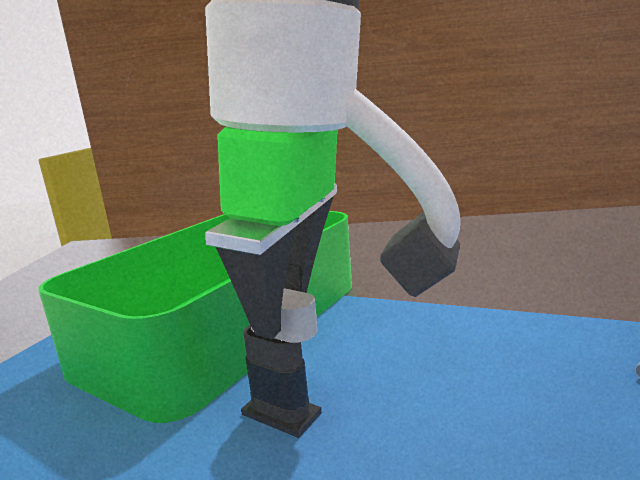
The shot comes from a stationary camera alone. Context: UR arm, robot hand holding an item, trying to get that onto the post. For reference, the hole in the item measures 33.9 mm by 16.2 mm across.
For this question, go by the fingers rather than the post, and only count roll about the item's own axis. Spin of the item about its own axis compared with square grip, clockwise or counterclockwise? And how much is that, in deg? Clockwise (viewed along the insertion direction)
clockwise, 14°
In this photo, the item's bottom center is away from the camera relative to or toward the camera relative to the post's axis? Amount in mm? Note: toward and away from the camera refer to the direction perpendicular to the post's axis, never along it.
away, 1 mm
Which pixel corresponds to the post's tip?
[271, 333]
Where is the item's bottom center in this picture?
[283, 329]
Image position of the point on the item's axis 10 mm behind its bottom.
[281, 311]
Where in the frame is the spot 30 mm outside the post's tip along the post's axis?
[264, 280]
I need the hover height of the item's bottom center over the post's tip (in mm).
1 mm
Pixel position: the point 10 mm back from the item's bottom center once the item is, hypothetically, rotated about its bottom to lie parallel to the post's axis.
[281, 312]
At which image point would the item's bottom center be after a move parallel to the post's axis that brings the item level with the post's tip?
[283, 330]
